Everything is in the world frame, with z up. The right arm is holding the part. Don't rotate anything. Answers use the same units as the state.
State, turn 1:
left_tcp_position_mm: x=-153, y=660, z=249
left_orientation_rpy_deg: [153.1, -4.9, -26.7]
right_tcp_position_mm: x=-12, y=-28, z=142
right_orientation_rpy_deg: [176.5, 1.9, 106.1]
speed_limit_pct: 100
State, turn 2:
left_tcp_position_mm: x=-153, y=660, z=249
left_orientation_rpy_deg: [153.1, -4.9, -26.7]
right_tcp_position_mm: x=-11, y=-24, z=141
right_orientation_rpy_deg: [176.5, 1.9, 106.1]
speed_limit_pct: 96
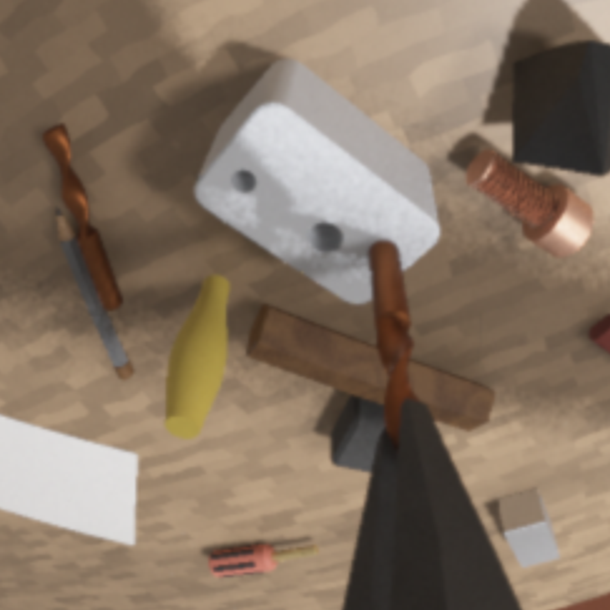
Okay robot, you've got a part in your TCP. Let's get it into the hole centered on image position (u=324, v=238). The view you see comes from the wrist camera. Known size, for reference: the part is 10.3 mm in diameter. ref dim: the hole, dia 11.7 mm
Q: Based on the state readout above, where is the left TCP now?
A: x=-153, y=660, z=249
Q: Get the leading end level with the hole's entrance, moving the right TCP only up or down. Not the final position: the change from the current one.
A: x=0, y=0, z=0
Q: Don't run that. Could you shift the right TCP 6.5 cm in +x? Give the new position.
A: x=54, y=-24, z=141
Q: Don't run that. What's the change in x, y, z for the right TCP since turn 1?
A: x=1, y=4, z=-1
